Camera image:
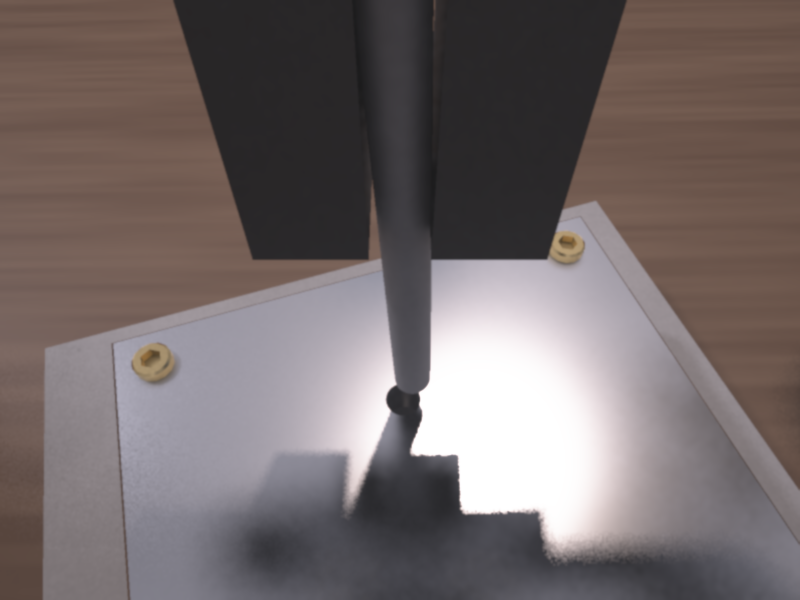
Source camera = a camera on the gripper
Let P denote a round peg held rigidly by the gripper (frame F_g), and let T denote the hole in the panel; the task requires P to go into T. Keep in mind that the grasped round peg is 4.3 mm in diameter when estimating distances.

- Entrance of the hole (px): [403, 399]
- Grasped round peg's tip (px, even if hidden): [412, 379]
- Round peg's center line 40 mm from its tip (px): [399, 115]
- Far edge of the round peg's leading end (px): [412, 367]
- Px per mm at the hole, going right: 7.8
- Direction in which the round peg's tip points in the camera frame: [0.04, 0.53, 0.85]
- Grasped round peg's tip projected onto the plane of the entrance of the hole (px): [412, 399]
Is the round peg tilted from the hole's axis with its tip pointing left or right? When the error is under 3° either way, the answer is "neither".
neither
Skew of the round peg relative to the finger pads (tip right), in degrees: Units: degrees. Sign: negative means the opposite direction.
2.3
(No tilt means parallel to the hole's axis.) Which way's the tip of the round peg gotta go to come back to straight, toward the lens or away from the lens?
Toward
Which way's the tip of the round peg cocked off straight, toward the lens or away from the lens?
Away
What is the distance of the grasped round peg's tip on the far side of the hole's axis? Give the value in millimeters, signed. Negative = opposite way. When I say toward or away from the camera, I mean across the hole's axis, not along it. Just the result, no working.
0
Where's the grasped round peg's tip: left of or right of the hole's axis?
Right
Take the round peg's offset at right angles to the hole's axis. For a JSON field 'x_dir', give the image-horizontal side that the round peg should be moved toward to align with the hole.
left
